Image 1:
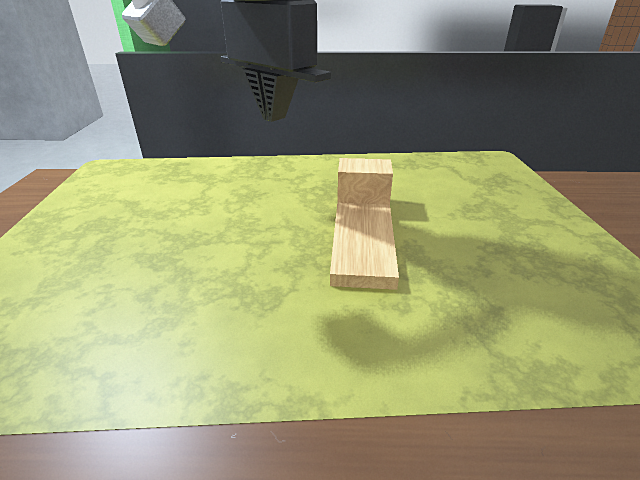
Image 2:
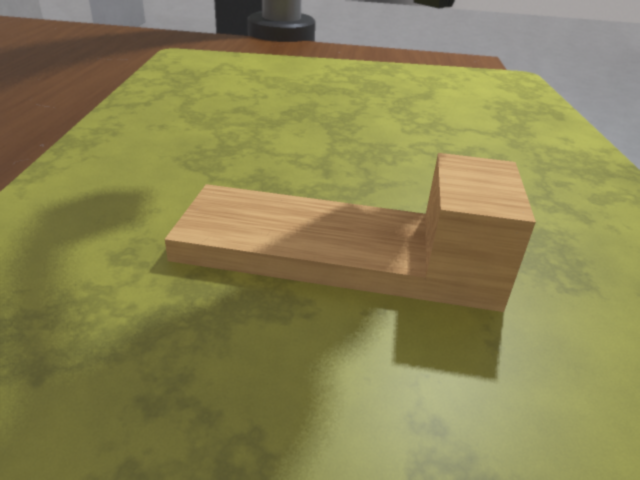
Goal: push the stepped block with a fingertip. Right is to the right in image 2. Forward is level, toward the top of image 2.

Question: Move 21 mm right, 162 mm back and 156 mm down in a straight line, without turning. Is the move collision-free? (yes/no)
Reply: no
